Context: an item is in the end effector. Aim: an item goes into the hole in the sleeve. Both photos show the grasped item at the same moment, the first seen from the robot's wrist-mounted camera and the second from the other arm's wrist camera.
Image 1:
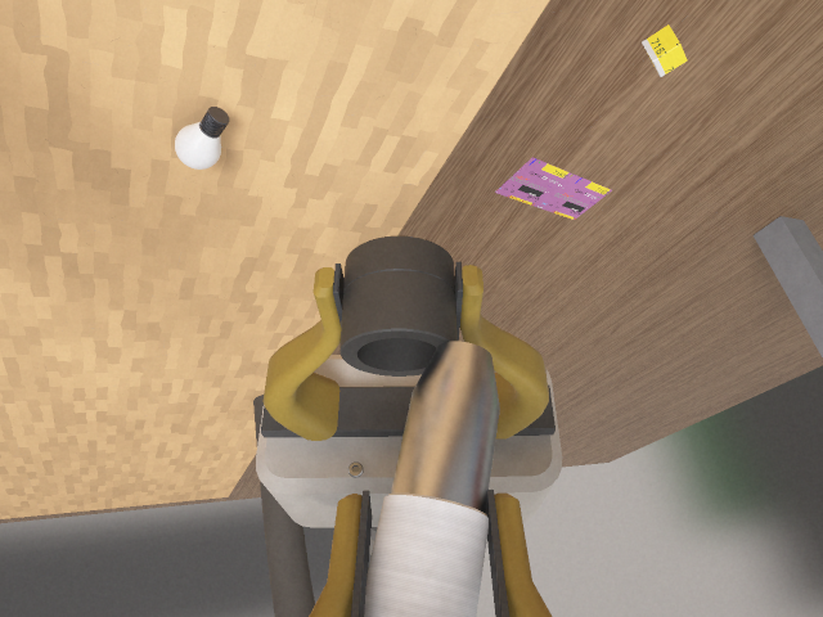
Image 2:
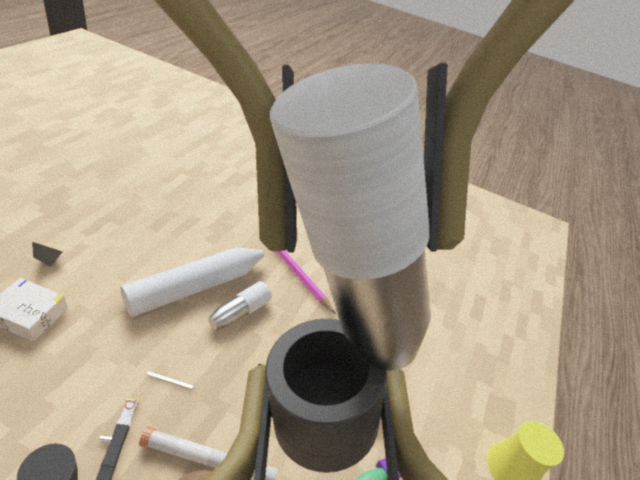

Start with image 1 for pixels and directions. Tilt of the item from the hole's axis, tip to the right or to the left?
right

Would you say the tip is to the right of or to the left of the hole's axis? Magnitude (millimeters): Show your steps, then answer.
Tip at (464, 353), hole at (398, 355)
Gap along the axis ≈ 1.4 mm
Pushed straight in, it lands at (464, 347)
Its miss has a component of 65.2 px to the right
Scale that way ≈ 4.46 px/mm
Offset = 65.2 / 4.46 = 14.6 mm
Answer: 14.6 mm right

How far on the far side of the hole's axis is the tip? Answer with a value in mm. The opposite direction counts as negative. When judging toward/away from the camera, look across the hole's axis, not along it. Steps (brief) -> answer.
Image 1: tip at (464, 353), hole at (398, 355)
Image 2: tip at (391, 346), hole at (326, 365)
Let g be the gap along the axis, d the offset away from image 1's camera, and s the offset to the right in image 1
s ≈ 14.6 mm
In image 1 it looks -0.5 mm out along the axis: 0.92 g + 0.39 d - 0.02 s = -0.5
In image 2 it looks 4.1 mm out along the axis: 0.55 g - 0.84 d + 0.01 s = 4.1
Solving: g = 1.4 mm, d = -3.8 mm
Answer: -3.8
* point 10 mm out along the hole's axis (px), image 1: (398, 397)
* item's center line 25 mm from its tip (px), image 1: (444, 466)
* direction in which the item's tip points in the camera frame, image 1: [0.20, -0.87, 0.45]
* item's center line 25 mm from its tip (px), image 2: (375, 269)
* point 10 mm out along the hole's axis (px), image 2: (325, 337)
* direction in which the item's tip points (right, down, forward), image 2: [0.22, 0.73, 0.65]
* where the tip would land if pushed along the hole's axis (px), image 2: (390, 350)

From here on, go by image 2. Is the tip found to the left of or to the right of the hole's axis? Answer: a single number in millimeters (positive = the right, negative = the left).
14.0

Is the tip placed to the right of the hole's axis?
yes
